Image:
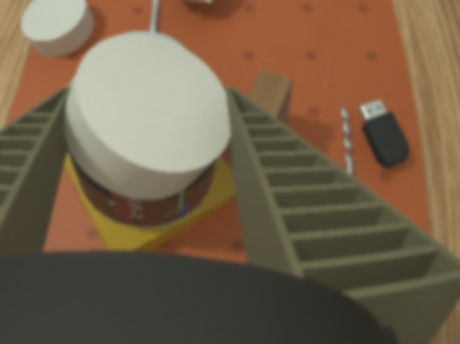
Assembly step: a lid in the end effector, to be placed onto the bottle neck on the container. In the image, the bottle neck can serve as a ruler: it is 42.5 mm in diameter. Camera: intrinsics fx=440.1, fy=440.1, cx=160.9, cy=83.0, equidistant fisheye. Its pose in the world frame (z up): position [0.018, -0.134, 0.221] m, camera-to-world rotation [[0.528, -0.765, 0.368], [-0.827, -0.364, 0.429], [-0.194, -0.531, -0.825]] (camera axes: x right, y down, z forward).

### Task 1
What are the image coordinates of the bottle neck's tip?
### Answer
[139, 68]
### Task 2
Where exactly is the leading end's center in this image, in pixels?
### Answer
[137, 130]
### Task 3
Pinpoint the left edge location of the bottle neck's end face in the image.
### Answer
[86, 71]
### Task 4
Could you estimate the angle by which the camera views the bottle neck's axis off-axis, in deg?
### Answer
41 degrees
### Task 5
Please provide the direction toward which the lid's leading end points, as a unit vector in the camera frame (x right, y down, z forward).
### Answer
[-0.37, 0.59, 0.72]
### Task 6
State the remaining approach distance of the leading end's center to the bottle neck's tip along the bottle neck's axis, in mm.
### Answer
8.9 mm
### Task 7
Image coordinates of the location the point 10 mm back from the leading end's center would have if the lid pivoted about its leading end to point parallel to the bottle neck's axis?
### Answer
[135, 111]
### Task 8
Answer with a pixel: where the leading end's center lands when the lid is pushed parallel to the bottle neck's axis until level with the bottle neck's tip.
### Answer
[138, 144]
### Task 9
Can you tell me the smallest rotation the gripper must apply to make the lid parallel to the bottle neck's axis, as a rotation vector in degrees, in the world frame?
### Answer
[-18, -12, 2]
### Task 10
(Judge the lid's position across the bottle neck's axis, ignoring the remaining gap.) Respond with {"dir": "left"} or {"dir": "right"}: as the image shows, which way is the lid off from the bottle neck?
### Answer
{"dir": "left"}
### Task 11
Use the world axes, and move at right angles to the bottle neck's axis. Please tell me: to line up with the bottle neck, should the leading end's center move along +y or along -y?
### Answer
+y
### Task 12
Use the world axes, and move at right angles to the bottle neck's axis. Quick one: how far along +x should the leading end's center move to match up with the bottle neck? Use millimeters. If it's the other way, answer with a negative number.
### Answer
27.7
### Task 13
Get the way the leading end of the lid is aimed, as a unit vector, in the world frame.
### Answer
[-0.38, 0.39, -0.83]
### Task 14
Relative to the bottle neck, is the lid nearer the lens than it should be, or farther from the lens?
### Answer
Nearer
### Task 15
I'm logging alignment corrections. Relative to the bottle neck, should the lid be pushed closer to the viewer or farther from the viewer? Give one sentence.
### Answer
It should be pushed farther from the viewer.
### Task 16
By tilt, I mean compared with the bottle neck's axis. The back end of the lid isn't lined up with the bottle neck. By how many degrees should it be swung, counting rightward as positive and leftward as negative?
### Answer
-21°
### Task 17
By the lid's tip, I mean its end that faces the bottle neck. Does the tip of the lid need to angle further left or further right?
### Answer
Further right
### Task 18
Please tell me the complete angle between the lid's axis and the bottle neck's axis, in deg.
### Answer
22 degrees
